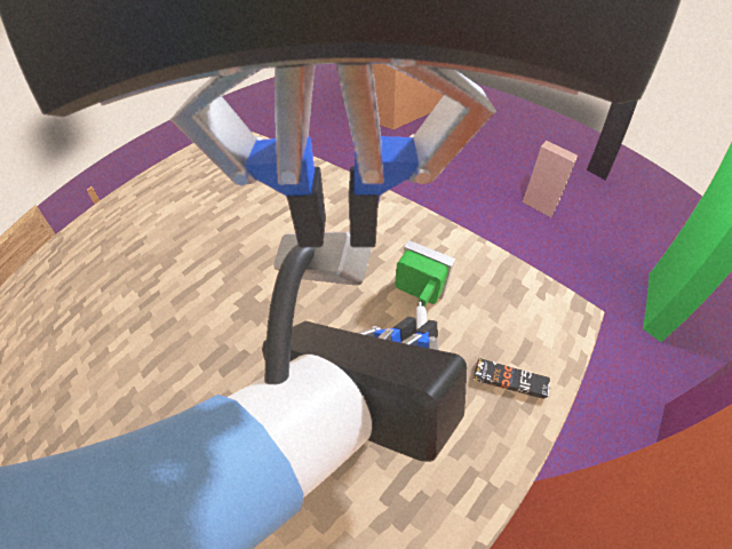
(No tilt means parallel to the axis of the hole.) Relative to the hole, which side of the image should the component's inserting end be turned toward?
Right

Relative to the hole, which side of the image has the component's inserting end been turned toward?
Left

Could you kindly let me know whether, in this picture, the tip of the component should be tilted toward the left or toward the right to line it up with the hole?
The tip should be tilted toward the right.
